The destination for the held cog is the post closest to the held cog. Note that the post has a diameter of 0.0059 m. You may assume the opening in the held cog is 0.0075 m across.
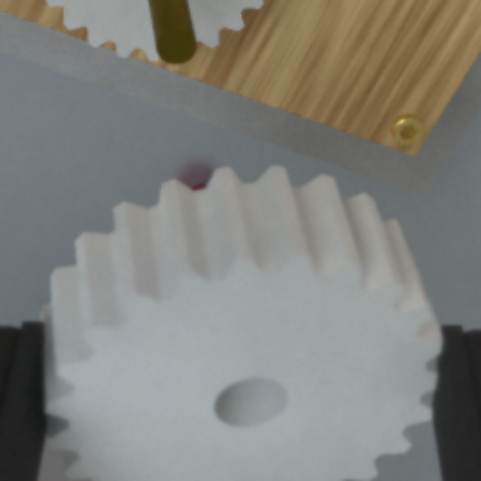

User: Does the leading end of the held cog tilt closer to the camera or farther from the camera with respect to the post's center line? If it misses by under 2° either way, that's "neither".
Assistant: closer
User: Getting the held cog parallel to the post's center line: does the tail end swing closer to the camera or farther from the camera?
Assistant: closer
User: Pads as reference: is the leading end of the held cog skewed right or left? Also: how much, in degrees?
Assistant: left, 9°
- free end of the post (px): [176, 46]
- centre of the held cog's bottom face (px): [232, 309]
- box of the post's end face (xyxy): [156, 28, 197, 64]
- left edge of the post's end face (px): [156, 50]
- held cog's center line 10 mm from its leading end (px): [247, 382]
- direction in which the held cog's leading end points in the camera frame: [-0.19, -0.59, 0.78]
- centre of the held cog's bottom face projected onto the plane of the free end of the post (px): [180, 46]
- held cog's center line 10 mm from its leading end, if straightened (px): [245, 374]
